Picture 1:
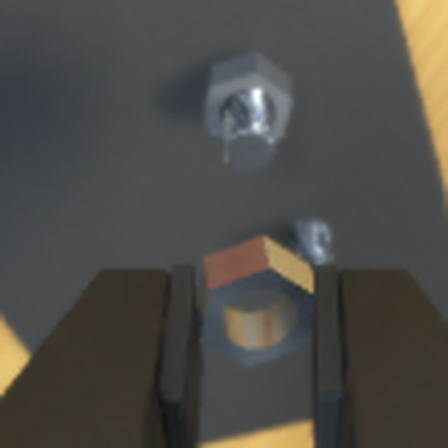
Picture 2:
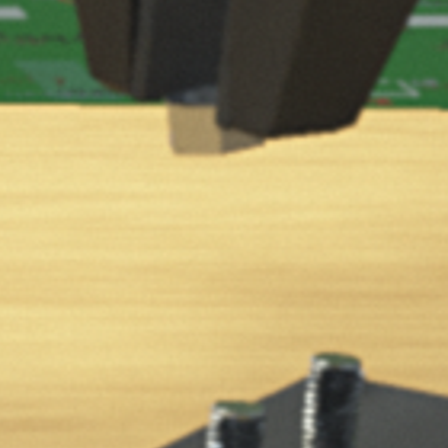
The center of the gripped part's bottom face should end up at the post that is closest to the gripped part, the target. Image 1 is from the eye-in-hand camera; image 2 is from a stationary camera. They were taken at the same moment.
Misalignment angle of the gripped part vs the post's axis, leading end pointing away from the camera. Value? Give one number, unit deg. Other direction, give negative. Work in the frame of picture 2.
-0.3
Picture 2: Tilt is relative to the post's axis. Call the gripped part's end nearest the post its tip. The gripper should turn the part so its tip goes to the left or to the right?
So the tip goes to the left.
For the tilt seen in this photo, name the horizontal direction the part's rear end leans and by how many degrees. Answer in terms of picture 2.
Left, 8.8°
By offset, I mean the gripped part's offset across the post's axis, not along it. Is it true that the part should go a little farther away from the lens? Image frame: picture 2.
Yes
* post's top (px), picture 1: (248, 152)
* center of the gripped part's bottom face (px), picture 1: (251, 284)
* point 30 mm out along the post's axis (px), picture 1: (251, 341)
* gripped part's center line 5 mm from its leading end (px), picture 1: (258, 318)
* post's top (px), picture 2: (238, 406)
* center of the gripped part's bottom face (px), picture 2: (217, 145)
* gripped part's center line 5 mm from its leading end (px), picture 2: (213, 97)
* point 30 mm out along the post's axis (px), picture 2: (260, 125)
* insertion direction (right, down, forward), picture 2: [-0.07, 0.96, 0.26]
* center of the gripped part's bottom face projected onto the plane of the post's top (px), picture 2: (197, 414)
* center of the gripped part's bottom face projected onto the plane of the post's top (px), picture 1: (248, 107)
